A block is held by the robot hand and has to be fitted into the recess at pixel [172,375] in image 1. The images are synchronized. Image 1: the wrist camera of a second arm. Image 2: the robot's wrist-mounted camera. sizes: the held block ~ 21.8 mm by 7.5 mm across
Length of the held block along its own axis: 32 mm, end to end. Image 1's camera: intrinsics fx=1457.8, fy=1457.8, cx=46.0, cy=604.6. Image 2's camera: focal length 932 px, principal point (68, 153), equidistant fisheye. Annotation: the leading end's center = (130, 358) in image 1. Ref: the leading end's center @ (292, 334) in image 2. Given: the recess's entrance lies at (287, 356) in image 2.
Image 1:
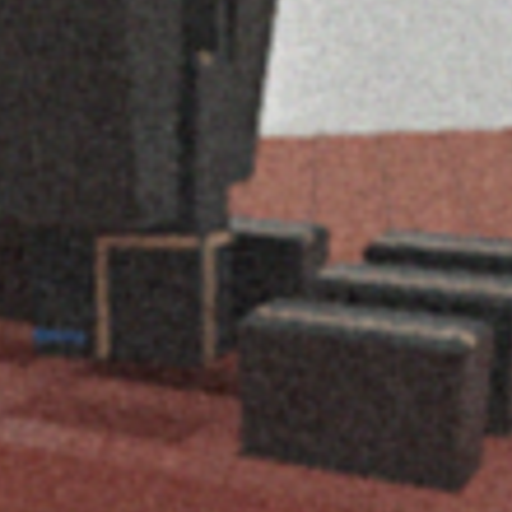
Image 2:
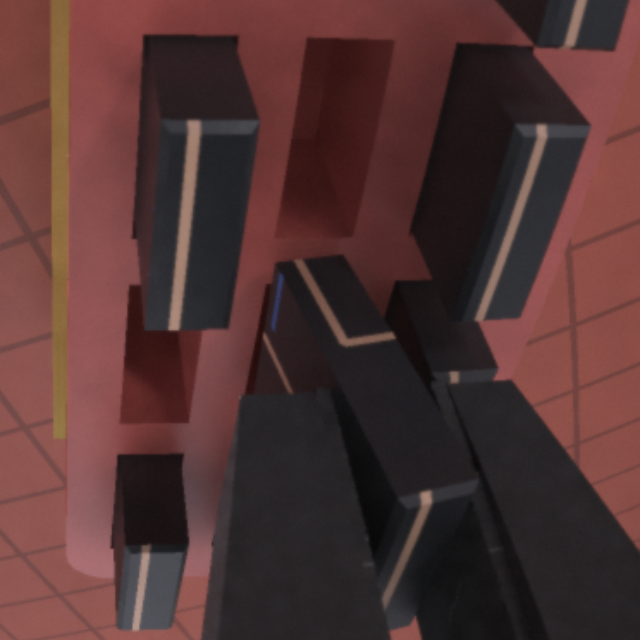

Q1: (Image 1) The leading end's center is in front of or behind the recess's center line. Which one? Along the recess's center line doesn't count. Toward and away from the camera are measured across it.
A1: Behind
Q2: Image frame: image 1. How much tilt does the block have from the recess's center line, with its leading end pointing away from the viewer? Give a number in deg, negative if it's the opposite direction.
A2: -9
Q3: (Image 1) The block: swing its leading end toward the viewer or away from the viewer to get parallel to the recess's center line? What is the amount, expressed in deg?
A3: Away, 9°
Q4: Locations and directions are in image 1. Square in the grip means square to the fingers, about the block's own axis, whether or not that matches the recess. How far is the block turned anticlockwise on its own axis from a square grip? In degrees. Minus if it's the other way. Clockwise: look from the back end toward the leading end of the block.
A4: 0
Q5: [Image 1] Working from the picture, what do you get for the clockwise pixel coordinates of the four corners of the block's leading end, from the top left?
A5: (42, 357), (70, 350), (221, 359), (196, 368)
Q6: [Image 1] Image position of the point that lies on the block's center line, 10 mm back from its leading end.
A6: (128, 270)
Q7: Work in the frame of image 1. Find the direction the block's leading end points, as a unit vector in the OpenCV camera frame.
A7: [0.04, 0.95, 0.32]
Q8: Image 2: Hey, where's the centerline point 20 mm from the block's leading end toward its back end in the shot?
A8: (360, 470)
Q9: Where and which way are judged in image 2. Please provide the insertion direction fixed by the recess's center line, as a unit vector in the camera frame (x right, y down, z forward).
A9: [0.00, -0.56, 0.83]
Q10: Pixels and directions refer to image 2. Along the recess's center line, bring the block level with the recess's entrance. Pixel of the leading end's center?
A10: (290, 325)
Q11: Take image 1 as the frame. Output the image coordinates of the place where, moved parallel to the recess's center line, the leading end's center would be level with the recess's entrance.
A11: (131, 371)
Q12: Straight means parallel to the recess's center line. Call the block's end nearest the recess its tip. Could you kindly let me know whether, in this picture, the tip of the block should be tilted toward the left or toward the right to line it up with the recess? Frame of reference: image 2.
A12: The tip should be tilted toward the right.
